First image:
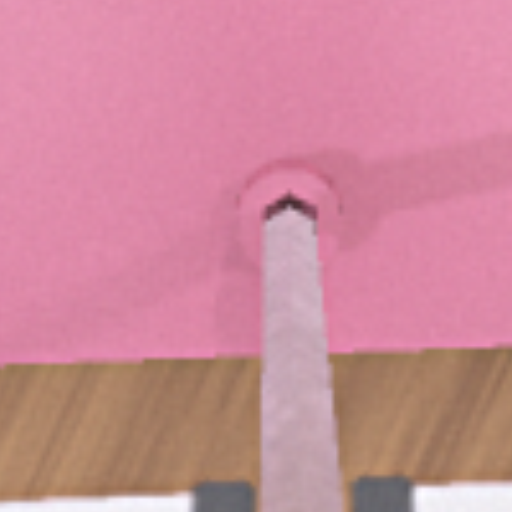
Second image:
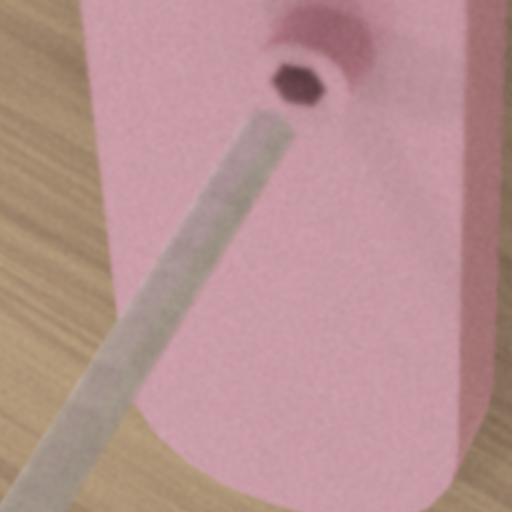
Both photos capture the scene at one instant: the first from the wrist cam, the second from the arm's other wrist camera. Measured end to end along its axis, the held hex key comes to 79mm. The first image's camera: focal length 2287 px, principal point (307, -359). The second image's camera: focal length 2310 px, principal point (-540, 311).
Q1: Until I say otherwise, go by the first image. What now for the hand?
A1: It's lined up and straight, so push it straight in.
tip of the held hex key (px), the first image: (290, 236)
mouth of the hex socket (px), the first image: (289, 223)
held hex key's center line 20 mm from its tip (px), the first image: (293, 326)
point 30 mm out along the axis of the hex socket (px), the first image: (293, 365)
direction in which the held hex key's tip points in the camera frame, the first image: [-0.02, 0.06, 1.00]
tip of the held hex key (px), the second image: (271, 126)
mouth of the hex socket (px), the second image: (298, 85)
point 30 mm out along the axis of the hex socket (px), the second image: (73, 449)
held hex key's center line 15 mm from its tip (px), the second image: (161, 302)
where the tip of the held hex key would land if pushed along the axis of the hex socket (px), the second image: (296, 85)
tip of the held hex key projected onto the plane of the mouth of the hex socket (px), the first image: (289, 222)

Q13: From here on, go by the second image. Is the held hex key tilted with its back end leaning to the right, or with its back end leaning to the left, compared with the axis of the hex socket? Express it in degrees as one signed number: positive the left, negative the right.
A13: 0

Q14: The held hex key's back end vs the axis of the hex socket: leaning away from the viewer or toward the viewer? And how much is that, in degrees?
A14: 0°
